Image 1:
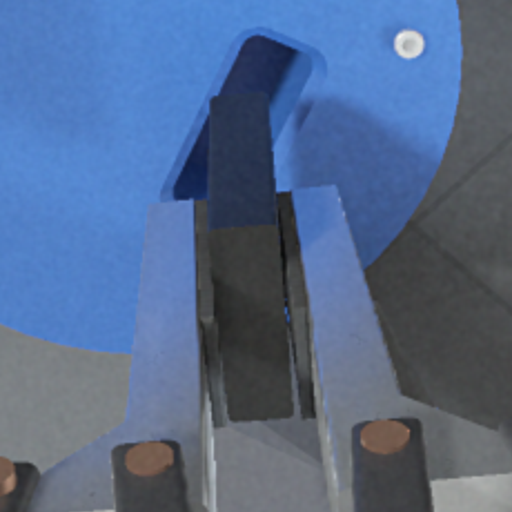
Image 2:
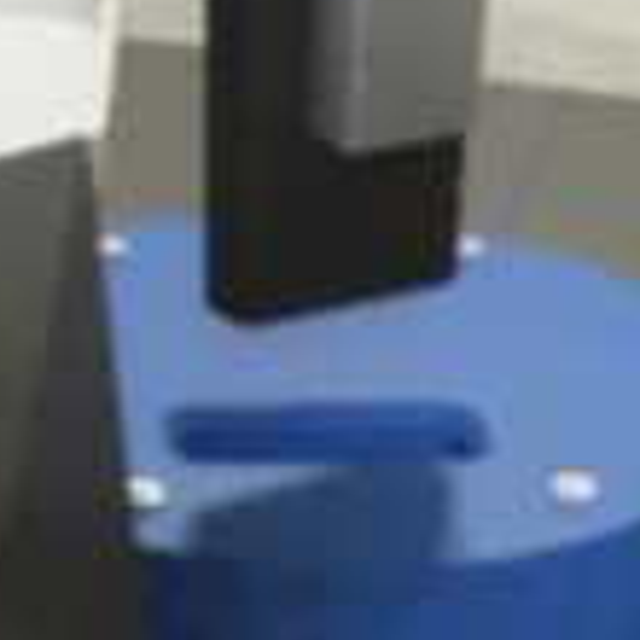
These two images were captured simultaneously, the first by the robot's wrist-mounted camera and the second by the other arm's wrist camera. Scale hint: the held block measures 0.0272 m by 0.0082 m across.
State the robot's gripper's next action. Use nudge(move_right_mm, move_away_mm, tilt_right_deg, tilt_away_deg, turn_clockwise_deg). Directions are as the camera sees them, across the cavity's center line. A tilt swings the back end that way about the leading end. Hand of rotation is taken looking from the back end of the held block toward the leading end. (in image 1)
nudge(0.0, 0.0, 2, 1, 30)

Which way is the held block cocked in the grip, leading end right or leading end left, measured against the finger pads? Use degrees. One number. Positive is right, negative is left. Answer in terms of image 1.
+2

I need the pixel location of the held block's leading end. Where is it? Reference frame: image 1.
(246, 182)

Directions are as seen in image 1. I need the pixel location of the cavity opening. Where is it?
(241, 136)

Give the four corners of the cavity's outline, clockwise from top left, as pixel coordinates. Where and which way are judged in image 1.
(250, 34), (320, 63), (233, 230), (167, 205)

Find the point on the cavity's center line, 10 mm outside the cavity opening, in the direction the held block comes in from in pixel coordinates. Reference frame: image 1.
(244, 166)

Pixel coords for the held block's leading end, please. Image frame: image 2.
(332, 294)

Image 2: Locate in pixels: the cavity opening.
(326, 432)

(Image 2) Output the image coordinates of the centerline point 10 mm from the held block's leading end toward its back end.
(335, 197)

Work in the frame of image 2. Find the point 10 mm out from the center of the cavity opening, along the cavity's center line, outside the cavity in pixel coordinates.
(330, 343)

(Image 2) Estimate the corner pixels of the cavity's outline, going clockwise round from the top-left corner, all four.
(177, 411), (460, 408), (478, 454), (185, 458)

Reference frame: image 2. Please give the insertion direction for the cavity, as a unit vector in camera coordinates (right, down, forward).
[-0.07, 0.83, 0.55]

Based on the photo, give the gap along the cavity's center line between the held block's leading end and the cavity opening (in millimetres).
15.4 mm

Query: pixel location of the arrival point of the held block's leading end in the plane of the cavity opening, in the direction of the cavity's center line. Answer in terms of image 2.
(327, 432)

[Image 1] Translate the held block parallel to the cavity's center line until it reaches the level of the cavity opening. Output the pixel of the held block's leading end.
(241, 136)
